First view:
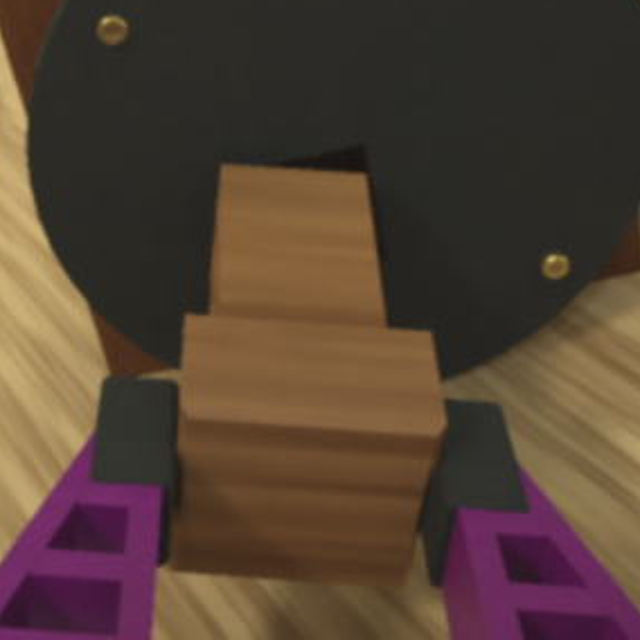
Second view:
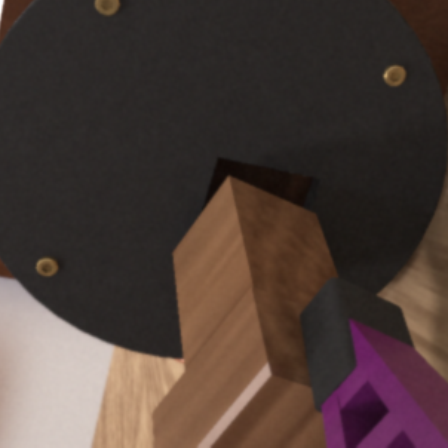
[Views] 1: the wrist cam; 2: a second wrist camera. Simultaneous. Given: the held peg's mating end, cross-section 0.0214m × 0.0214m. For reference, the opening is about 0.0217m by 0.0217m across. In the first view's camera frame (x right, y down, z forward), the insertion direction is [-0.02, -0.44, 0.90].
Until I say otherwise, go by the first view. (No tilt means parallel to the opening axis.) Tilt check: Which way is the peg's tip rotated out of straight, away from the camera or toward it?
The tip is rotated 6.2° toward the camera.

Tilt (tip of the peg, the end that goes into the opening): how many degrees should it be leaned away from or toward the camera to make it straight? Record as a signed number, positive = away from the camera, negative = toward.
6.2°

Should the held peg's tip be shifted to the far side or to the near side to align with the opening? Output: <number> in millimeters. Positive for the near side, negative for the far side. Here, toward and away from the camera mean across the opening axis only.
-2

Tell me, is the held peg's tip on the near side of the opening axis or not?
yes

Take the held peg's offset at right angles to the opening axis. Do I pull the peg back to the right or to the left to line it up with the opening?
right

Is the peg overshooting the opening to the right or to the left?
left

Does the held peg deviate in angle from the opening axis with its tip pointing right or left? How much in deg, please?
right, 5.8°

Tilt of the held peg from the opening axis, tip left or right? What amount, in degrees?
right, 5.8°

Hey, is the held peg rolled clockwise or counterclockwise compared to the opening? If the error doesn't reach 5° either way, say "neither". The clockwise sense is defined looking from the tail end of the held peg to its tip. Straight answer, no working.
clockwise

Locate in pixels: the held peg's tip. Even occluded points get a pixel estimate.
[285, 223]

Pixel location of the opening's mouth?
[306, 220]

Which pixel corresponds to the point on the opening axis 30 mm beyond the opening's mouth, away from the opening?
[335, 338]

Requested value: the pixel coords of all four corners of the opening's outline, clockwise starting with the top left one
[223, 176], [364, 145], [386, 262], [252, 290]

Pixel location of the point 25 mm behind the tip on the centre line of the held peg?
[291, 339]

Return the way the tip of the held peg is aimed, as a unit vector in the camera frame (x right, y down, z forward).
[0.05, -0.56, 0.83]

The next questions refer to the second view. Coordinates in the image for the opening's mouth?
[255, 214]

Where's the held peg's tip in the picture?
[244, 231]

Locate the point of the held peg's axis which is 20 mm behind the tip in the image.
[260, 301]

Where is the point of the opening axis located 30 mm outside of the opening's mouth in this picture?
[270, 305]

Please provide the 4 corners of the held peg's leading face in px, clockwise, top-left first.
[229, 177], [312, 213], [258, 281], [175, 250]

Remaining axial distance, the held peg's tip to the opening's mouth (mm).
2 mm

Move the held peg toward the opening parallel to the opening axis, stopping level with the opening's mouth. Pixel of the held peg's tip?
[243, 225]

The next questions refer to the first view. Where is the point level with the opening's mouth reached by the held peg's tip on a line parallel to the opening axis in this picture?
[284, 215]

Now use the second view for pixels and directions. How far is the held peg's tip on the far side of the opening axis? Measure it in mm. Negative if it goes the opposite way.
2

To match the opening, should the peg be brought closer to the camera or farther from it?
Closer
